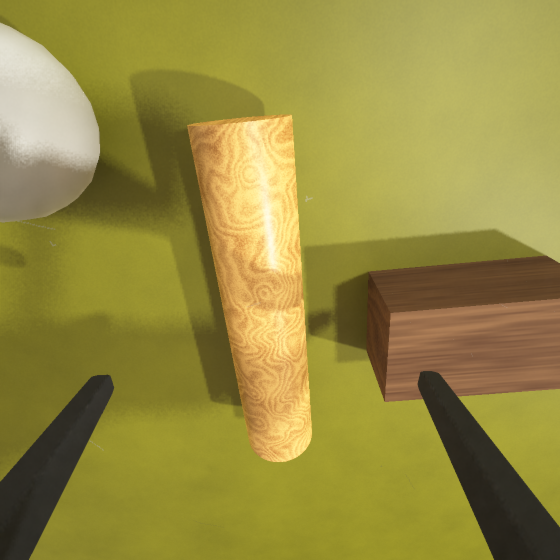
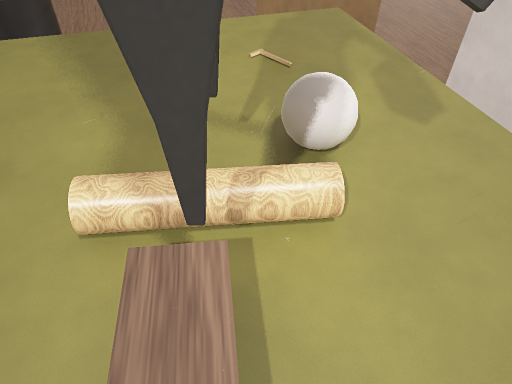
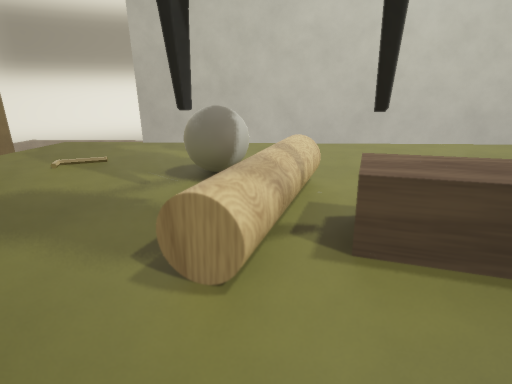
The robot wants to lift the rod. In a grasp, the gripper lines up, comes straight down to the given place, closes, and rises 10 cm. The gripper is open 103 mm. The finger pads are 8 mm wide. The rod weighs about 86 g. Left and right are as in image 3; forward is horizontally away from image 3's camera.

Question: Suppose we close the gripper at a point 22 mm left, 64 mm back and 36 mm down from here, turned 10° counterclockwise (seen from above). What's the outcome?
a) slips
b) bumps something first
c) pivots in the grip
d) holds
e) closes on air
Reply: d
